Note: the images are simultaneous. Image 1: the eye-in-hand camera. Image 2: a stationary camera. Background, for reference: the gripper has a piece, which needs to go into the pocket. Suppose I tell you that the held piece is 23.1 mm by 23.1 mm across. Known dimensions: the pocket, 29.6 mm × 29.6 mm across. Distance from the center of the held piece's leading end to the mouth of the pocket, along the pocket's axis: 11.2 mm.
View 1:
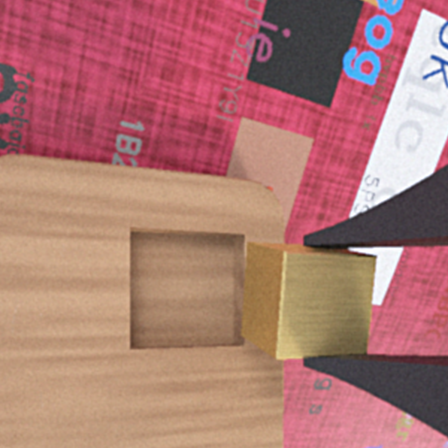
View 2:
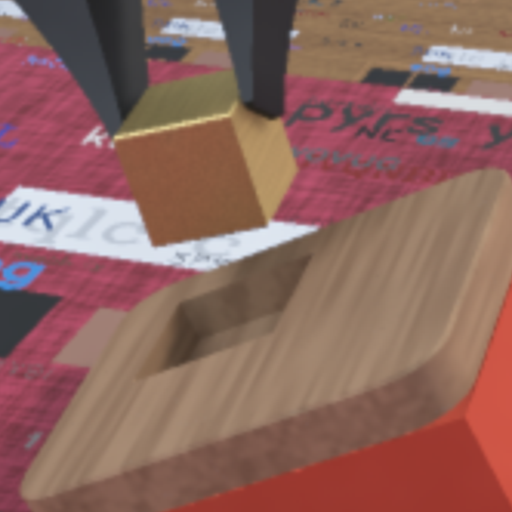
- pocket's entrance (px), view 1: (189, 289)
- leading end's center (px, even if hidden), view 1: (286, 289)
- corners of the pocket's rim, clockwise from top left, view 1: (129, 226), (244, 234), (244, 345), (129, 349)
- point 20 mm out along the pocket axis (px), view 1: (214, 287)
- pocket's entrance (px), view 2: (224, 317)
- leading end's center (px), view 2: (226, 210)
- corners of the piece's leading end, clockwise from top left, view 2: (188, 194), (295, 173), (266, 227), (155, 247)
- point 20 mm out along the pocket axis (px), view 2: (170, 223)
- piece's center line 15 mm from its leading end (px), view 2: (200, 136)
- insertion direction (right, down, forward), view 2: [0.45, 0.77, 0.45]
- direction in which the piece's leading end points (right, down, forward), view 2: [0.29, 0.80, 0.52]
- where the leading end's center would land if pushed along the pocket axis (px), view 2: (254, 260)
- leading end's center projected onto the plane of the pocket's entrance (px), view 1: (268, 290)
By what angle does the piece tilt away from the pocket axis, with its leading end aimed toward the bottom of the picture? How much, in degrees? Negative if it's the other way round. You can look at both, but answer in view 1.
-10.4
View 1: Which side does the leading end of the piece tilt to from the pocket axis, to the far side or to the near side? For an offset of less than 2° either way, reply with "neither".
neither
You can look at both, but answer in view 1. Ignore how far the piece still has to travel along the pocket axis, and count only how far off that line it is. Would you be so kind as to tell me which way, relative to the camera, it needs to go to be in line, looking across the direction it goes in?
Toward the camera
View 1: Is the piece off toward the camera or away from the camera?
away from the camera
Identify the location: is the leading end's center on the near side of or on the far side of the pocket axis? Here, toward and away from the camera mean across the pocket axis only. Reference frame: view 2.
far side
